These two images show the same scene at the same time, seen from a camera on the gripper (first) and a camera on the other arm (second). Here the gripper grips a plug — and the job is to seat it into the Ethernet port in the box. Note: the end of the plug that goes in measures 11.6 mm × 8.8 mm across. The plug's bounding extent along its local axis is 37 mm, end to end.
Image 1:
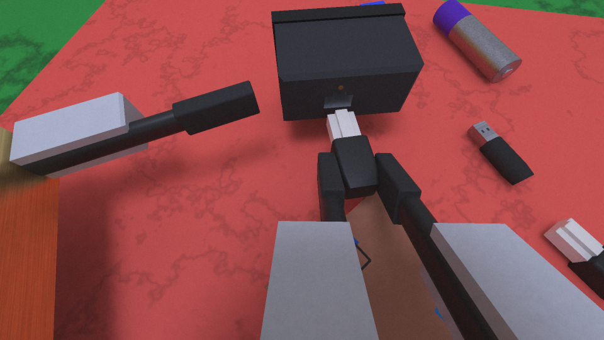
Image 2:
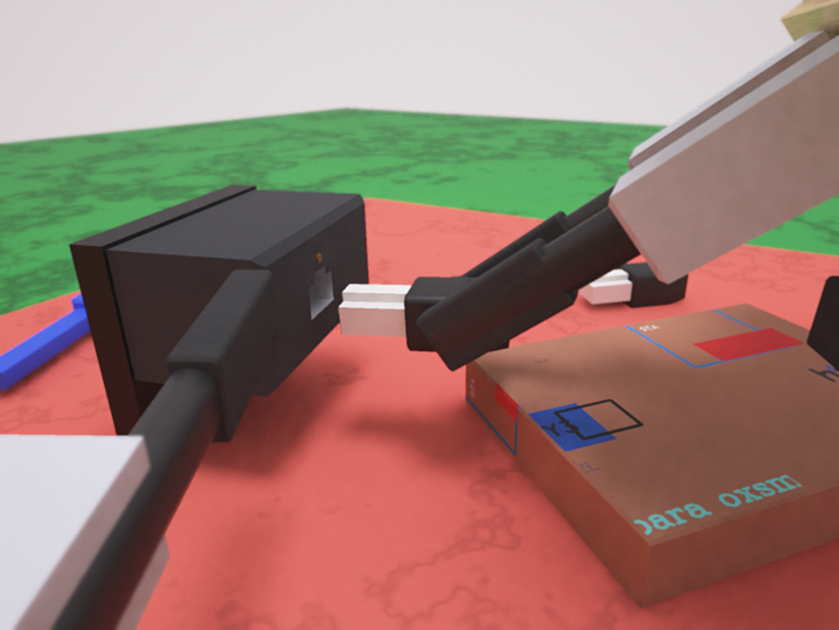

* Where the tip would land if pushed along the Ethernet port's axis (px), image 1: [337, 107]
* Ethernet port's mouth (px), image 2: [321, 294]
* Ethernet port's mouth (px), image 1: [338, 101]

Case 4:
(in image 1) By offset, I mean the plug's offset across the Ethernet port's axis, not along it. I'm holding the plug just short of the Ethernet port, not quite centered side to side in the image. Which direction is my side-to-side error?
Leftward.
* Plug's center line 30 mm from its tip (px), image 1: [356, 176]

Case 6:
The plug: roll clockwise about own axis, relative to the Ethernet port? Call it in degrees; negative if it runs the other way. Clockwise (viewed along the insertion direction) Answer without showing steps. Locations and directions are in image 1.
0.0
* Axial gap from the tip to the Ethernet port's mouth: 6.0 mm
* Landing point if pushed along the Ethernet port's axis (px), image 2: [323, 308]
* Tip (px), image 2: [347, 311]
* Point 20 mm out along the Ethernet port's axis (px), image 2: [406, 301]

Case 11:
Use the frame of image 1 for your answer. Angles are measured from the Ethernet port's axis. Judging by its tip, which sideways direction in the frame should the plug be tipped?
Right

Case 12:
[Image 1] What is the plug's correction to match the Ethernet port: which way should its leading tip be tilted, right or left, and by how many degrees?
Right, 3.9 degrees
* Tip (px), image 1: [339, 117]
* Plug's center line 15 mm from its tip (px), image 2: [412, 312]

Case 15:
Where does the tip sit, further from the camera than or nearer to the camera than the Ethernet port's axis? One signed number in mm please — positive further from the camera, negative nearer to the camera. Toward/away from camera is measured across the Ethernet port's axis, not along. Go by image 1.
3.4
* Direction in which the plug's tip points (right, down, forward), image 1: [-0.16, -0.87, 0.47]
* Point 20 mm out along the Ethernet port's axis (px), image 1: [346, 139]
